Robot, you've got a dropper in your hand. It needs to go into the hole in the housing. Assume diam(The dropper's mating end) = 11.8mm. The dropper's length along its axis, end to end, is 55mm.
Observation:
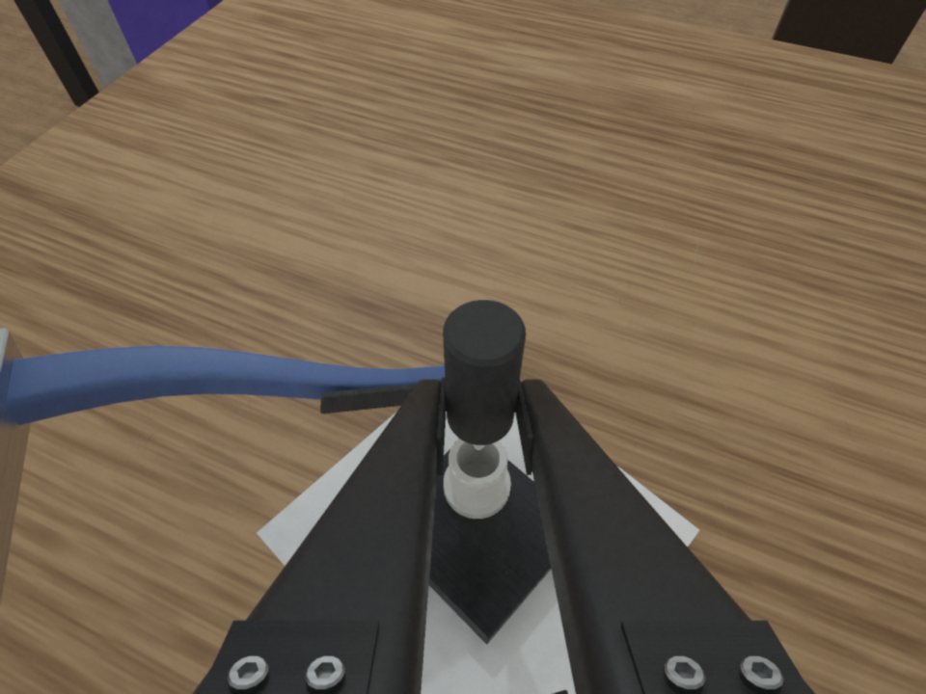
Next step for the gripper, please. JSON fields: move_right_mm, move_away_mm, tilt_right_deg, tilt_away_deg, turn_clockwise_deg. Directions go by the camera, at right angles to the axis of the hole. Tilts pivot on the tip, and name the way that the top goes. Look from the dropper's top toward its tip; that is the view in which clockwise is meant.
{"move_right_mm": 0.0, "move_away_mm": 0.0, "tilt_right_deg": 0, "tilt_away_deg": 0, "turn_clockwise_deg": 0}

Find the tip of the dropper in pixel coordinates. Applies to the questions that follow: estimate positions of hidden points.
(478, 446)

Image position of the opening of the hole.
(478, 457)

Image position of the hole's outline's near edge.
(477, 477)

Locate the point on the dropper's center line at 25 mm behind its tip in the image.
(480, 401)

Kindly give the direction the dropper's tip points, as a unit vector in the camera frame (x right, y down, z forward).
[0.00, 0.57, 0.82]

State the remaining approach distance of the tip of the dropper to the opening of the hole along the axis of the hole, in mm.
7.3 mm

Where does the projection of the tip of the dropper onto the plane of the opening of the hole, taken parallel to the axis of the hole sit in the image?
(478, 457)

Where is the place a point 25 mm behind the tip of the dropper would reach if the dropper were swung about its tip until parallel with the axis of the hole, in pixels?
(480, 401)
